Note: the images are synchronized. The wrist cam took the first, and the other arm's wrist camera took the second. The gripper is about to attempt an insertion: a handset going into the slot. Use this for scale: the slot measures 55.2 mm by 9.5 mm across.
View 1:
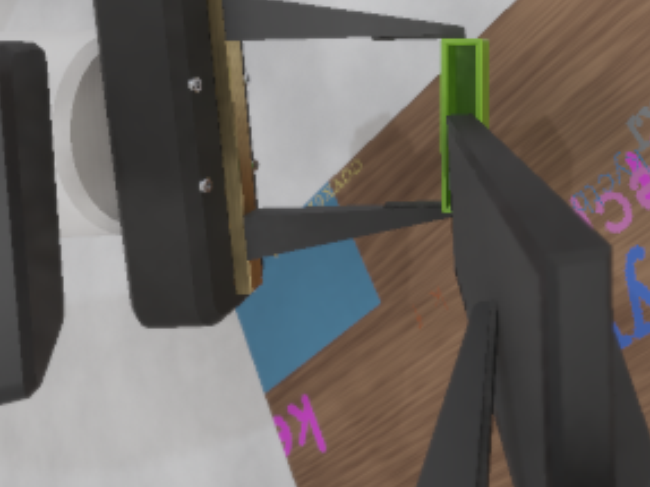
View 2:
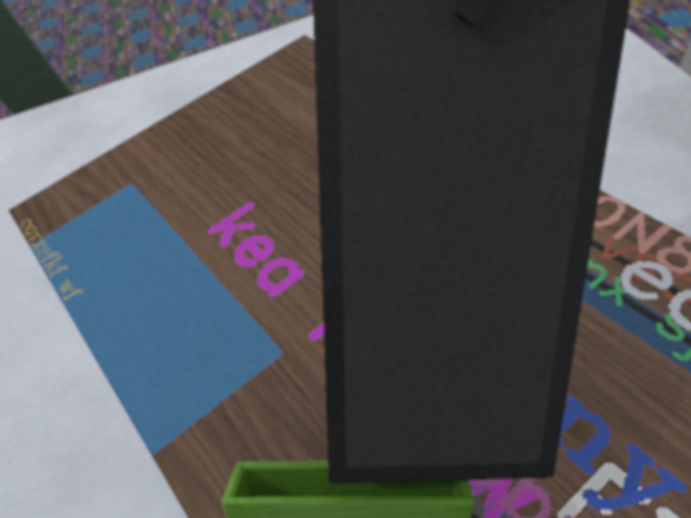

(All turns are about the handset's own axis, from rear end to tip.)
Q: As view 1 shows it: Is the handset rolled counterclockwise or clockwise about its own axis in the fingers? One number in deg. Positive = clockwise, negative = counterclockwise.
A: 0.1
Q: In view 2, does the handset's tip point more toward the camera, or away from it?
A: away
